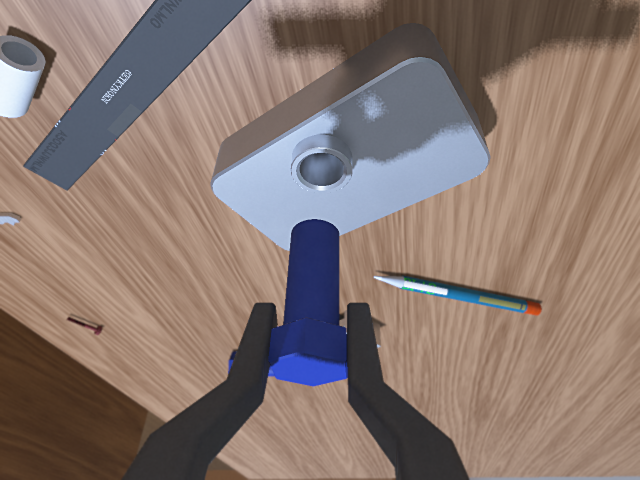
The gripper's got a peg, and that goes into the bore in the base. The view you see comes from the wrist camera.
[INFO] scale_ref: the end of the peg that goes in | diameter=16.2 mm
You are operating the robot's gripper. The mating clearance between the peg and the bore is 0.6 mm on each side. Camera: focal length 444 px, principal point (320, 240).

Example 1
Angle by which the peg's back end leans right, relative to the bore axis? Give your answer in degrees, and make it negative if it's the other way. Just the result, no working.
0
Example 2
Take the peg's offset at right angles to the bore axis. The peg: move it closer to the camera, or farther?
Farther
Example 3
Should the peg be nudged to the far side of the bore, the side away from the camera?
Yes
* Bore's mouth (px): (321, 172)
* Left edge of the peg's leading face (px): (291, 234)
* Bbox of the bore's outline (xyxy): [299, 155, 343, 188]
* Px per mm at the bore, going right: 2.6
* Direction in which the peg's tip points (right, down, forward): [0.03, -0.78, 0.63]
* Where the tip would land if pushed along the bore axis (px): (318, 164)
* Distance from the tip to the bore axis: 4.1 mm
